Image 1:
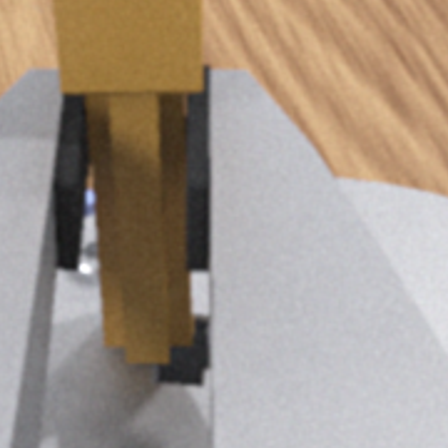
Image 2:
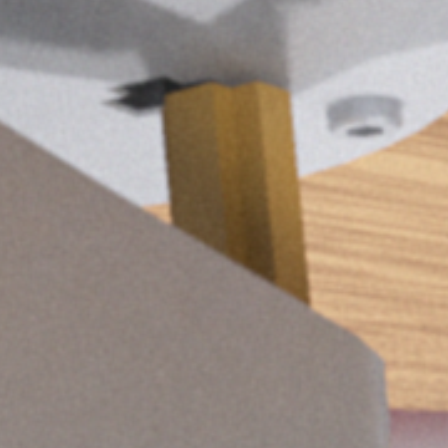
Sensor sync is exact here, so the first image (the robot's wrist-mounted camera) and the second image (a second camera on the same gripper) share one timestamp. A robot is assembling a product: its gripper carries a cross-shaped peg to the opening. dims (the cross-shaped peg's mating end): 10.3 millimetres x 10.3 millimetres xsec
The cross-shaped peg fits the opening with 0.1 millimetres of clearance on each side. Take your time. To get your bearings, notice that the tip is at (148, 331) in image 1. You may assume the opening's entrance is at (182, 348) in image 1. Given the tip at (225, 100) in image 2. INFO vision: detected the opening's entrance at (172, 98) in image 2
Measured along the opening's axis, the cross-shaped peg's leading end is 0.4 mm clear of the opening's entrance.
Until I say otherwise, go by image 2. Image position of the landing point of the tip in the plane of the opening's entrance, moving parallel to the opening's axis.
(224, 95)
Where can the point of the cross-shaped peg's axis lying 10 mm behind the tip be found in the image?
(235, 215)
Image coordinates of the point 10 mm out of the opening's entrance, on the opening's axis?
(177, 213)
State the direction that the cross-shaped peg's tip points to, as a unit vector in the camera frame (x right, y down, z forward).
[-0.10, -0.99, 0.06]
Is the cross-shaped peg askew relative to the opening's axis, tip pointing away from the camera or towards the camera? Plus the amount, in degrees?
Towards, 0.9 degrees
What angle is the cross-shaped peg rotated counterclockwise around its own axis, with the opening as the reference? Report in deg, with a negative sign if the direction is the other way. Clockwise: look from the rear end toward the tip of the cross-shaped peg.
5.5
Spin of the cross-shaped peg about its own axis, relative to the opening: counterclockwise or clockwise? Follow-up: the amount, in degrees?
Counterclockwise, 5.5 degrees
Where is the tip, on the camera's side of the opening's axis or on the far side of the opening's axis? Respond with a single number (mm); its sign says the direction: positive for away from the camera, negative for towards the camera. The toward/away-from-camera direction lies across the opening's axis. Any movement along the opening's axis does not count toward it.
-0.7
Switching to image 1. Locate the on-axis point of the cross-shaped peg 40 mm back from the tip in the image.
(133, 44)
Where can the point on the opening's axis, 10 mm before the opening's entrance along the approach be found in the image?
(182, 284)
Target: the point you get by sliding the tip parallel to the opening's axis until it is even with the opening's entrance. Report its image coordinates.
(148, 334)
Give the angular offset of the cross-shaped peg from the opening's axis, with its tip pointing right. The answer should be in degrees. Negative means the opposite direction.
1.6
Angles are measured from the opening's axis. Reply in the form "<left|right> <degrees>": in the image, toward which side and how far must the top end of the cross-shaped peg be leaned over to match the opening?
right 1.6
